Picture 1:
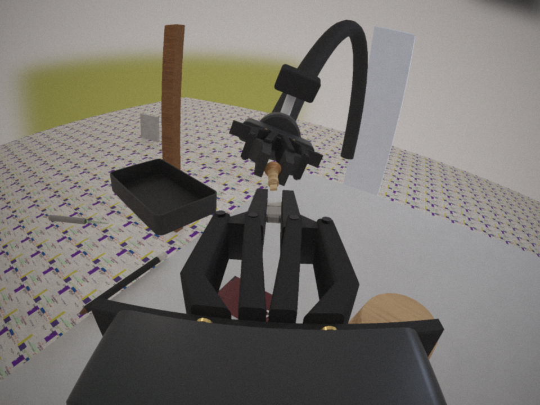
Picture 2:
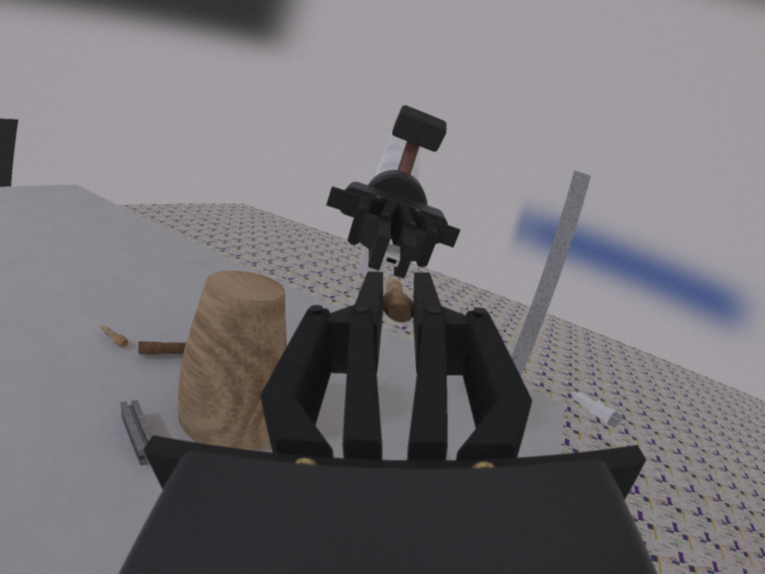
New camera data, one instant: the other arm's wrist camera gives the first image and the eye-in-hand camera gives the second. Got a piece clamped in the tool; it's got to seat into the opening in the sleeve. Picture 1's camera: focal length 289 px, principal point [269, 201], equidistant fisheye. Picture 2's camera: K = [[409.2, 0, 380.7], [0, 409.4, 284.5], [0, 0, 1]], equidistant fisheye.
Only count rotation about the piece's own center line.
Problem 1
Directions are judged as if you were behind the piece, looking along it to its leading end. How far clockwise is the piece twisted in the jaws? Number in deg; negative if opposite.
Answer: +26
